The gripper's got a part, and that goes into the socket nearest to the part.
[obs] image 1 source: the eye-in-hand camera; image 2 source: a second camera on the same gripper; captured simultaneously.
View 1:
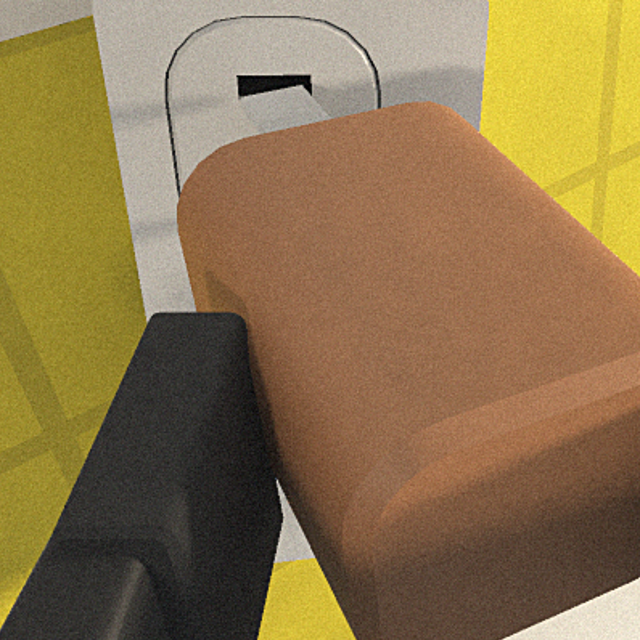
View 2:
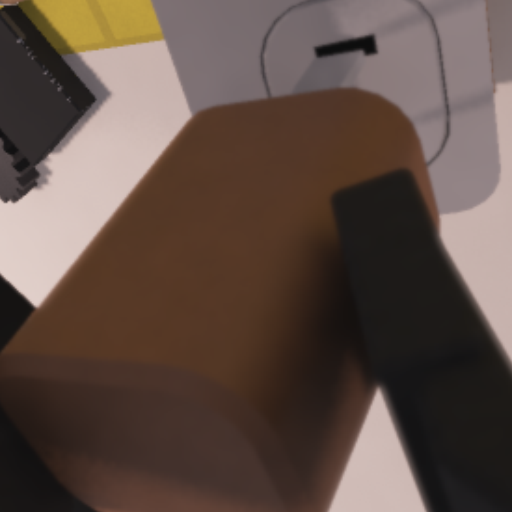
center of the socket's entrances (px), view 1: [278, 145]
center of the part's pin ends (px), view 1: [279, 154]
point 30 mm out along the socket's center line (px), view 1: [301, 307]
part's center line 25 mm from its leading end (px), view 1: [372, 277]
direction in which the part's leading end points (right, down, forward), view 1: [-0.46, -0.59, 0.66]
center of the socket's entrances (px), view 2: [355, 96]
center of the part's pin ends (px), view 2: [354, 104]
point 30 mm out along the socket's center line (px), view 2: [337, 243]
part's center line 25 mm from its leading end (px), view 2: [280, 230]
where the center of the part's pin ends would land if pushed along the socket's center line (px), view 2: [355, 96]
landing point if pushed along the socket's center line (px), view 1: [278, 145]
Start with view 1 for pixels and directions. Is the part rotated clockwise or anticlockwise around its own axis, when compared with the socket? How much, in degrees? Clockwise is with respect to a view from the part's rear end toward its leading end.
4° anticlockwise
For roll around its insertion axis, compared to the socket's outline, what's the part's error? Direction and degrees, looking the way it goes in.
Counterclockwise 4°
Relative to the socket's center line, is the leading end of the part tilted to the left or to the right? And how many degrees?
15° left
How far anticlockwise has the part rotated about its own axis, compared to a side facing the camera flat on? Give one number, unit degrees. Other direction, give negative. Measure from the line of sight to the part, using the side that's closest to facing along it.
-26
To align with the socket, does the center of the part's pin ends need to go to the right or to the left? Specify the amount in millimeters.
0.0 mm
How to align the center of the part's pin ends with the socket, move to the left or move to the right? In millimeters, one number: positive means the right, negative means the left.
0.0
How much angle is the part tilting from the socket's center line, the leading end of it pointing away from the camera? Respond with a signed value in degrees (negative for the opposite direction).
-1
